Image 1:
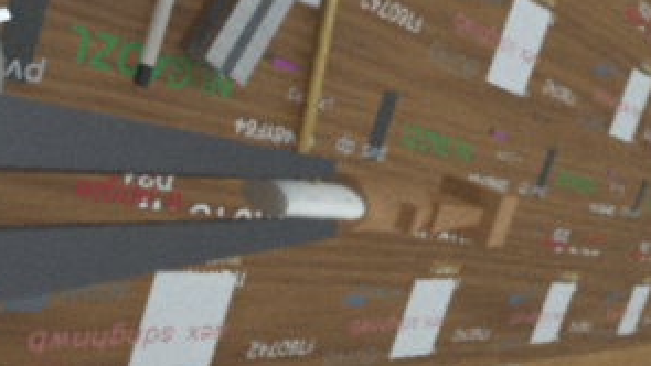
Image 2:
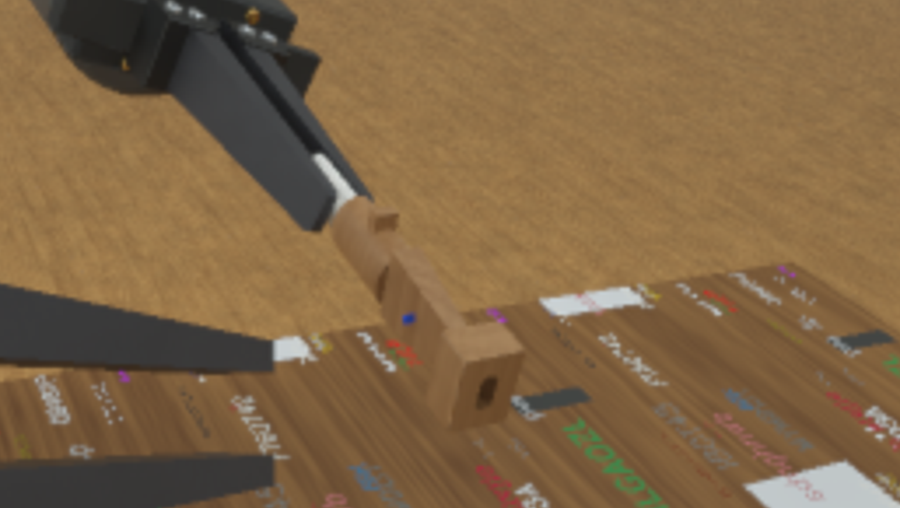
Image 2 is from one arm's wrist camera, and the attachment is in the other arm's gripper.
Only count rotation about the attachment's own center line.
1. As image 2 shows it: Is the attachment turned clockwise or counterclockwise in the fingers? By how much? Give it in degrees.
counterclockwise, 20°
